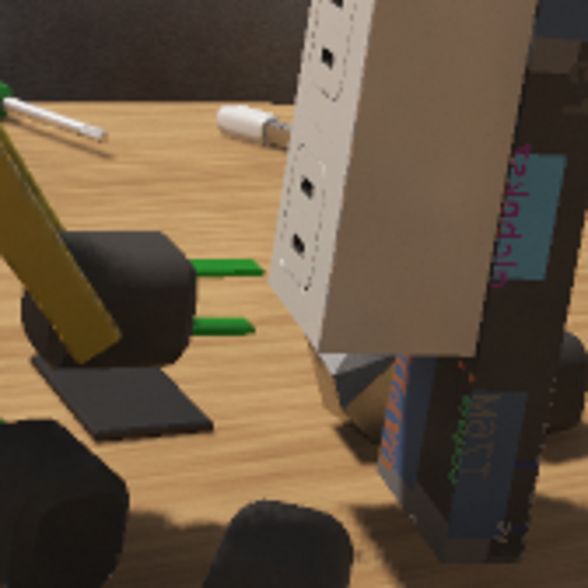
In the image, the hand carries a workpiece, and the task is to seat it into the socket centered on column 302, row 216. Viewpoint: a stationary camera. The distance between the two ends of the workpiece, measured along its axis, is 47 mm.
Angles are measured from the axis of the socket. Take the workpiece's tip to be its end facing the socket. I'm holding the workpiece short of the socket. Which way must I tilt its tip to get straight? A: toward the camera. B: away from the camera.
A

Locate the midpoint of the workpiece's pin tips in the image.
(255, 296)

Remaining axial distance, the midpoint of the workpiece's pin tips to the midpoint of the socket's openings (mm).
8.0 mm

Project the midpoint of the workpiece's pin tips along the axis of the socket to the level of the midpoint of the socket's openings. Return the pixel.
(291, 298)

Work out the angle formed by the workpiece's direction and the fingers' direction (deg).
52

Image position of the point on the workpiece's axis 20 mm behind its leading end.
(166, 298)

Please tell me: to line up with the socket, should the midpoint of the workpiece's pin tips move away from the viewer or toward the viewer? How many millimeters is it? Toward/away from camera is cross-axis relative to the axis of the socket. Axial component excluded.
Can't tell exactly from this view: somewhere between 8.0 mm toward and 3.0 mm away. I'd look again from closer, or from another side.

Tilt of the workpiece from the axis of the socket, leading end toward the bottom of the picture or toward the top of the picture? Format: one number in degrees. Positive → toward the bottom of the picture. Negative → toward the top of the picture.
-2

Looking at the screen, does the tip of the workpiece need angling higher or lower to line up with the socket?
Lower

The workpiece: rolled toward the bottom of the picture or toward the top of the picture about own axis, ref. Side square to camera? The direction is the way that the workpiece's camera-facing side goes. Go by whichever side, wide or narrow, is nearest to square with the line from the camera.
Down
